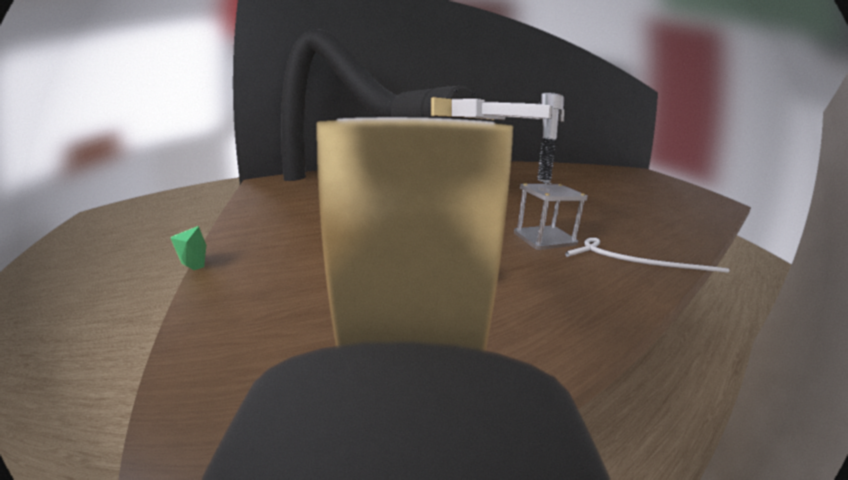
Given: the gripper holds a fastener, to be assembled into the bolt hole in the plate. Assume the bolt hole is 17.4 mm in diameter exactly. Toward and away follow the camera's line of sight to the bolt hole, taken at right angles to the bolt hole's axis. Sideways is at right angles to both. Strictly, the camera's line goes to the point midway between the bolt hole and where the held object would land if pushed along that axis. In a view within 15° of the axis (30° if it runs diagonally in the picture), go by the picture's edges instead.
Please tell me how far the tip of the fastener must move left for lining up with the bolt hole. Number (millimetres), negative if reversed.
-1.6

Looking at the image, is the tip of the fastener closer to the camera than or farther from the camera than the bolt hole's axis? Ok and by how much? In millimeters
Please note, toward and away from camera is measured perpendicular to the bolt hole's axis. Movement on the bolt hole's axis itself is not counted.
Hard to tell from this view: probably between 11.0 mm closer and 12.0 mm farther. I'd look again from closer, or from another side.

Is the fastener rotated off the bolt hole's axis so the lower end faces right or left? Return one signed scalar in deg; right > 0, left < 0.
1

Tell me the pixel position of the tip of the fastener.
(544, 180)

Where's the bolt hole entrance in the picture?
(544, 189)

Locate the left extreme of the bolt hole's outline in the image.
(536, 188)

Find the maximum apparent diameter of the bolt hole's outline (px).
16 px

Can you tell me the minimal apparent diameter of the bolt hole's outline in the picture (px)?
3 px

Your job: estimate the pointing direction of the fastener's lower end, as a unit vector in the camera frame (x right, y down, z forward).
[-0.02, 0.92, 0.40]

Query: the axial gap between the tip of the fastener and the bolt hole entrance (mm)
10.7 mm

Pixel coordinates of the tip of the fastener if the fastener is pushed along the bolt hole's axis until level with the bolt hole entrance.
(542, 189)

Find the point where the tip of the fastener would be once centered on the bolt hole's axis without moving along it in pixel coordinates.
(545, 180)
